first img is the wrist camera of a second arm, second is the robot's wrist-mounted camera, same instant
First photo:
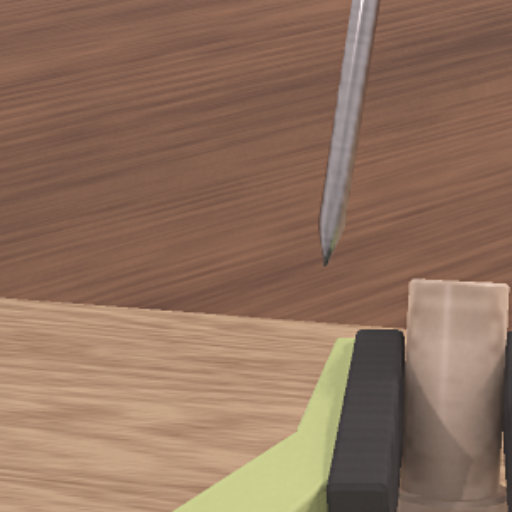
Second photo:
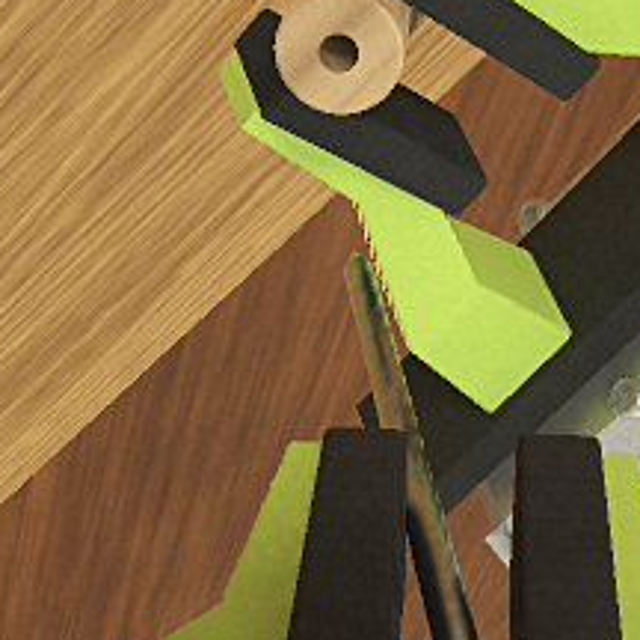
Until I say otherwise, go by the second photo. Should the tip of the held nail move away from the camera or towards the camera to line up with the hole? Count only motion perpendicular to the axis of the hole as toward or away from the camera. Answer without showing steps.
towards
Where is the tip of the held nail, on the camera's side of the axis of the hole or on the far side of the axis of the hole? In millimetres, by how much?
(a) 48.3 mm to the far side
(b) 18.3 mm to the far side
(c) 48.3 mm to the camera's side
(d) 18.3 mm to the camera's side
b
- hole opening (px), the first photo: (459, 281)
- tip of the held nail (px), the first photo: (324, 265)
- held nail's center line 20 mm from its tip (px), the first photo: (355, 68)
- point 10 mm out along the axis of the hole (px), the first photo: (463, 195)
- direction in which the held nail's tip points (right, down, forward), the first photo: [-0.17, 0.98, 0.11]
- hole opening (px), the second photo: (338, 53)
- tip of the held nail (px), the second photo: (353, 253)
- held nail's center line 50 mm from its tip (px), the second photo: (432, 551)
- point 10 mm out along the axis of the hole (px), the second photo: (328, 87)
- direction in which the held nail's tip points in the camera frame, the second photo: [-0.18, -0.42, 0.89]
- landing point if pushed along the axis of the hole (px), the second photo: (354, 249)
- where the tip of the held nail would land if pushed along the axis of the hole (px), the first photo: (324, 274)
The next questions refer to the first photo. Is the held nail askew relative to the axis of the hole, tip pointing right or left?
left
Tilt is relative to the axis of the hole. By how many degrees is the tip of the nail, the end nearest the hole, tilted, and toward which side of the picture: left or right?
6° to the left
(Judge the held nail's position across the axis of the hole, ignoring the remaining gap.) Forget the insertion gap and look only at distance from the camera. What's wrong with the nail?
Too close to the camera.
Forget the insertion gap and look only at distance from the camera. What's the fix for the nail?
Move it away from the camera.
